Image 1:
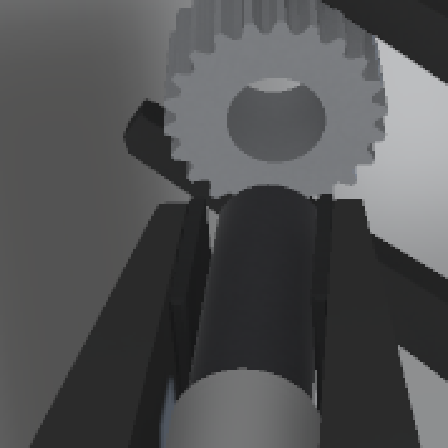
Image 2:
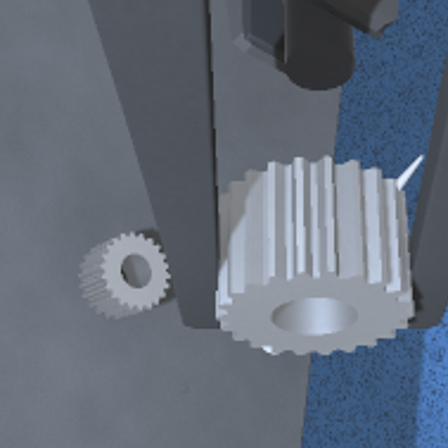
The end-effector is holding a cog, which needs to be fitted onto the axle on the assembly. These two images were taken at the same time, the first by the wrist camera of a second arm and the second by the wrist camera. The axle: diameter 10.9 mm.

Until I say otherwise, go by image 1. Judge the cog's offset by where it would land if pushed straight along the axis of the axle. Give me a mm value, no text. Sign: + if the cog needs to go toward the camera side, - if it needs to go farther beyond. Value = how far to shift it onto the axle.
1.9
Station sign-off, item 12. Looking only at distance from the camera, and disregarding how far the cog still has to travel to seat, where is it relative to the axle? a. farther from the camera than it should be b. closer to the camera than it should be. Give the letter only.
a
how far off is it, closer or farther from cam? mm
farther, 1.9 mm
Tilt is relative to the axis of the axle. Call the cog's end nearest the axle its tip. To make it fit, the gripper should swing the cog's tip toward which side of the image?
Left
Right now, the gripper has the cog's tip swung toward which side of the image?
Right
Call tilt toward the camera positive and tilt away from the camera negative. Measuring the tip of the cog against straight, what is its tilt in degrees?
-3°
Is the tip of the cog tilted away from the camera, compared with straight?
Yes
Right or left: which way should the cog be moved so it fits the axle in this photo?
right
